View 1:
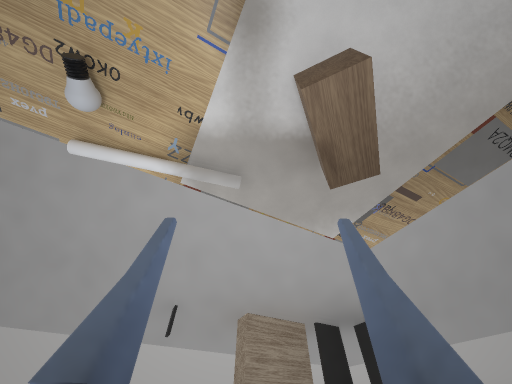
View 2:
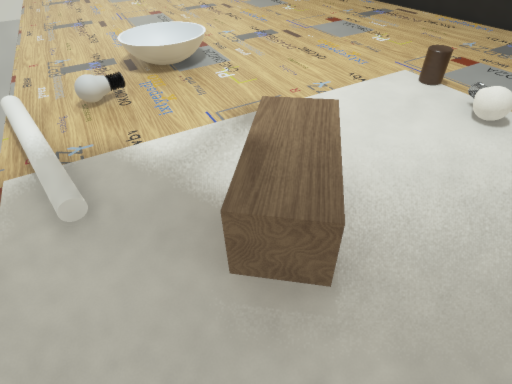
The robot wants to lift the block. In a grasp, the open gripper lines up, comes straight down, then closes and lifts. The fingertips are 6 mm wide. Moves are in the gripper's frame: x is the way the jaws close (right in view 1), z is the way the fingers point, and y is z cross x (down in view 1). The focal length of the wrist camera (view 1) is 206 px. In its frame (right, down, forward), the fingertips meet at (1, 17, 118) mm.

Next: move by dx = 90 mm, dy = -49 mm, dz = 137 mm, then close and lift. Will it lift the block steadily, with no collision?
No

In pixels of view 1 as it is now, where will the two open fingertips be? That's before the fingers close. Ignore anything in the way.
(305, 69) and (408, 70)

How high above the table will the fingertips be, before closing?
13 mm
